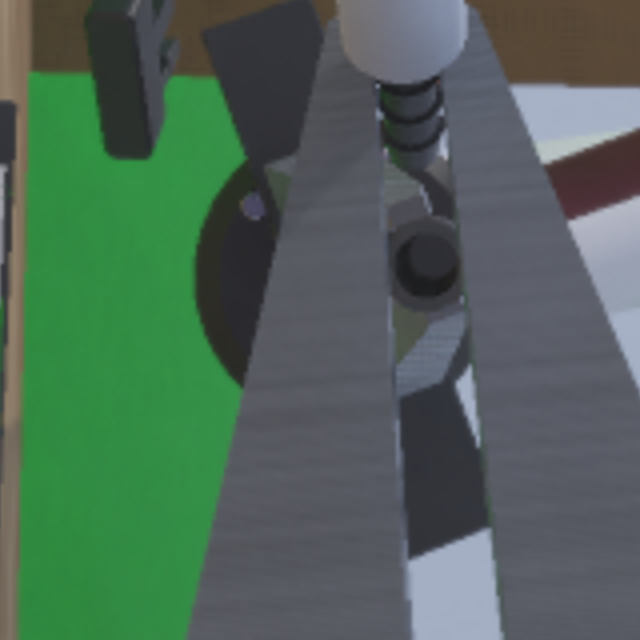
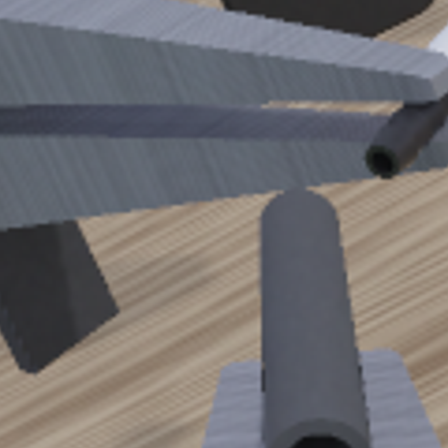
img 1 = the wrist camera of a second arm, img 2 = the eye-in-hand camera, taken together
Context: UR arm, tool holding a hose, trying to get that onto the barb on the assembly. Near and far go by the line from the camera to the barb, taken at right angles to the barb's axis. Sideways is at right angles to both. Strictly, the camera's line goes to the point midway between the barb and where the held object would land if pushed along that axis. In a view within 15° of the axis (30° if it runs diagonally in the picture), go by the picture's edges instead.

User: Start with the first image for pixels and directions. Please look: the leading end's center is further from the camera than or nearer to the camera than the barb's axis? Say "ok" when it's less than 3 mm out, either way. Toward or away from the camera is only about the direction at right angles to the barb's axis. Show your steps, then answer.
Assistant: The first image: leading end at (426, 265), barb at (414, 149)
The second image: leading end at (298, 225), barb at (382, 162)
Let g be the gap along the axis, d the offset away from the first image's camera, and s the offset to the right in the first image
s ≈ 0.2 mm
In the first image it looks 10.4 mm out along the axis: 0.55 g - 0.84 d = 10.4
In the second image it looks -2.4 mm across the axis (right is positive): 0.58 d - 0.81 s = -2.4
Solving: g = 13.0 mm, d = -3.9 mm
=> nearer
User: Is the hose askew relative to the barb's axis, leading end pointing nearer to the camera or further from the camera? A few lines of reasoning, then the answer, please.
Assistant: Leading end at (426, 265)
30 mm back along its center line: (432, 256)
If it were straight, that would be at (438, 407)
The difference has a component of 131.8 px further from the camera
At about 8.56 px/mm, that's 131.8 / 8.56 = 15.4 mm
Its back end leans asin(15.4 / 30) = 31° that way, so its leading end points nearer to the camera
=> nearer
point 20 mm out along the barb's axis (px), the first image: (424, 265)
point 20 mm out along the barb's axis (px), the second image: (300, 257)
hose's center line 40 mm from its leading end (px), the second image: (314, 407)
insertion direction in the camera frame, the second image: [0.43, -0.57, 0.70]
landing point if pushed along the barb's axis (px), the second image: (352, 164)
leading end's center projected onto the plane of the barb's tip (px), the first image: (419, 187)
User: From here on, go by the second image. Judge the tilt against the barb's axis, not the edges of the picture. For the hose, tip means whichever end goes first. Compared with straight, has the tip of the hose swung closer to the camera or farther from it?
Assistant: farther
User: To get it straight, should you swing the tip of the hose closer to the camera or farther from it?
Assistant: closer
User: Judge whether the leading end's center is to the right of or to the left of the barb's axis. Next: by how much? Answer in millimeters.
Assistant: left, 2.3 mm
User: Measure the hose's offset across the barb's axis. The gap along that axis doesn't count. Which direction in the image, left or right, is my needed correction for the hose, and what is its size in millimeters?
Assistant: Right, 2.3 mm
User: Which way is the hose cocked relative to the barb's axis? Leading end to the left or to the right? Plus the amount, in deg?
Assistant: left, 16°
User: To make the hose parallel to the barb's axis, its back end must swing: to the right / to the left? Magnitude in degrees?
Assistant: left, 16°
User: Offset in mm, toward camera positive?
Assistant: -3.0 mm
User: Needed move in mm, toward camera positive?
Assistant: 3.0 mm
